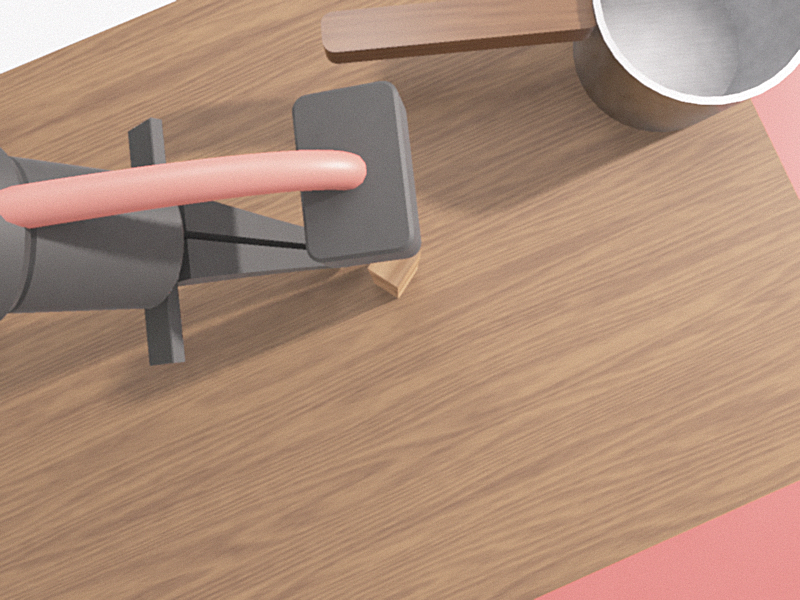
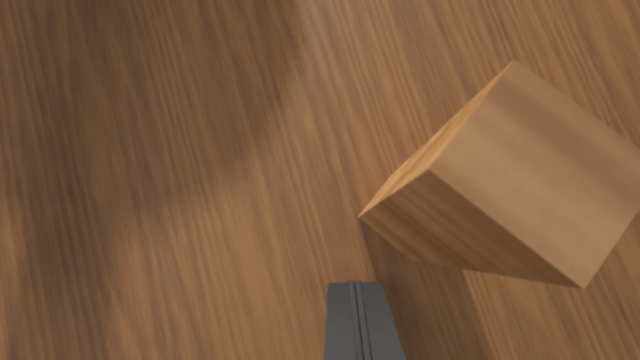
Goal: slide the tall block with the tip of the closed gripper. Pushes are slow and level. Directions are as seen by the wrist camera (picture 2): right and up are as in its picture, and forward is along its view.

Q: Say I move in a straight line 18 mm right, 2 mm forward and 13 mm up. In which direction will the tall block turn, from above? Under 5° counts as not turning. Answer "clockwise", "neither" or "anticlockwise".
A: anticlockwise

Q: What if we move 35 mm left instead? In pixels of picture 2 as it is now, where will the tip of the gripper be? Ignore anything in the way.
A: (232, 294)
